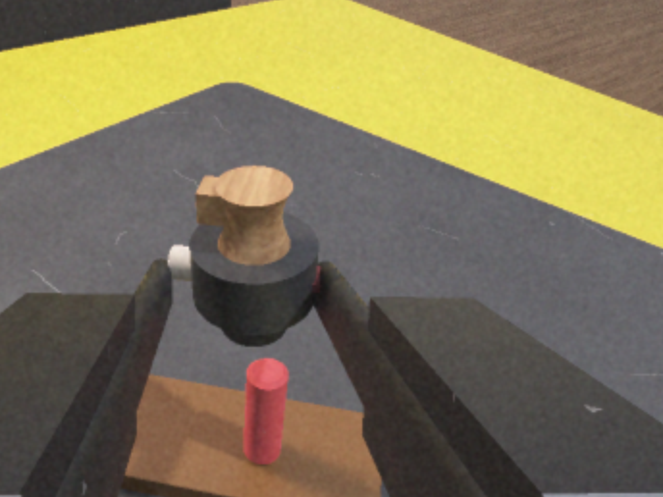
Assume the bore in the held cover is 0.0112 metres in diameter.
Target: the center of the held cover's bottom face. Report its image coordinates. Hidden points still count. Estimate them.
(254, 324)
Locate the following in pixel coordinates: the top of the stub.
(267, 370)
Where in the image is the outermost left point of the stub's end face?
(252, 369)
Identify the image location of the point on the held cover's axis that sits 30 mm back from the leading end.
(254, 212)
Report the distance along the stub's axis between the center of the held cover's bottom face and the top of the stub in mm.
18.2 mm
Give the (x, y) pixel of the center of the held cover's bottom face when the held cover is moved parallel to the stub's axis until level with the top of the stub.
(251, 379)
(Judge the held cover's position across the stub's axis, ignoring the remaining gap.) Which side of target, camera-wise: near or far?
Near.
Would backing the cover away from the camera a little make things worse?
No
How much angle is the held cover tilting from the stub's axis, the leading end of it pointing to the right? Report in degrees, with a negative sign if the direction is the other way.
2.1
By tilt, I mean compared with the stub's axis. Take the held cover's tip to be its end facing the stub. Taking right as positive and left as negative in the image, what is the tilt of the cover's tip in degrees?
2.1°
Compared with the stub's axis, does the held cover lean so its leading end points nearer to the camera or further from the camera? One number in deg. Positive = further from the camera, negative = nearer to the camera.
-0.1
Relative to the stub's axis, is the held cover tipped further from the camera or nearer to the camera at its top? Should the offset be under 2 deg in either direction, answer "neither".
neither
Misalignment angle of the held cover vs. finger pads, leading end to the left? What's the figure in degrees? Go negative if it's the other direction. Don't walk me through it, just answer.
-2.1
